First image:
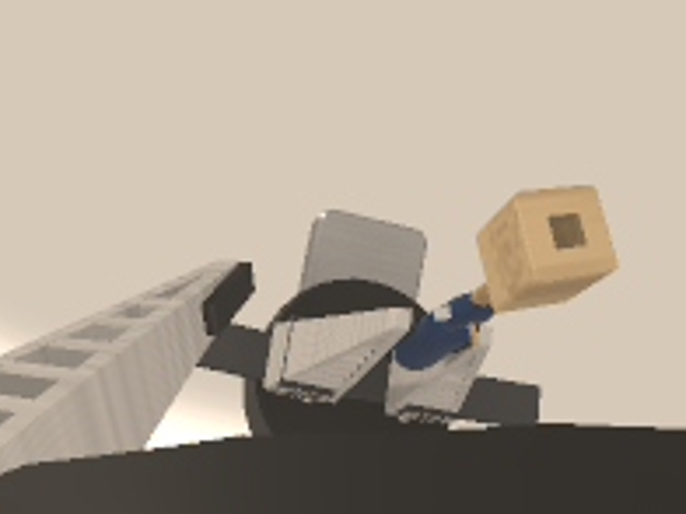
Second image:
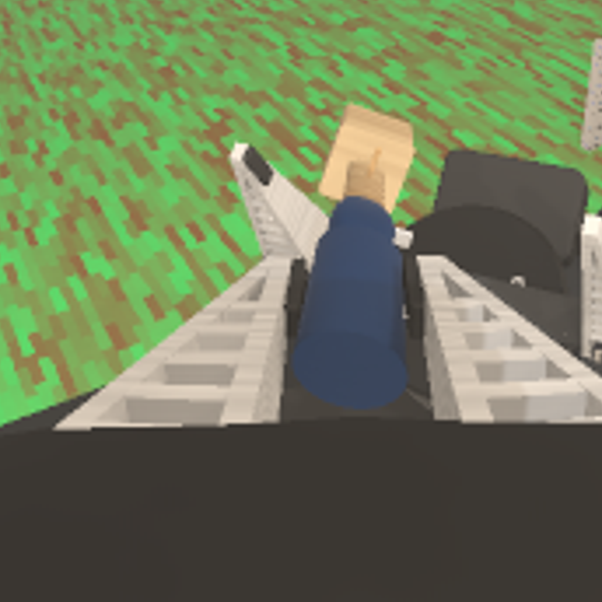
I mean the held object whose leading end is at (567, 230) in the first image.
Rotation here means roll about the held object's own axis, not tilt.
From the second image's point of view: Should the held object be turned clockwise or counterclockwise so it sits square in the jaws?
counterclockwise
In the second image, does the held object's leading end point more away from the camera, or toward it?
away
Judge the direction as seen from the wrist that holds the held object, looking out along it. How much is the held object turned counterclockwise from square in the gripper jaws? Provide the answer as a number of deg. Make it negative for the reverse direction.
-20
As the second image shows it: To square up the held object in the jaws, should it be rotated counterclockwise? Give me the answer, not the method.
yes
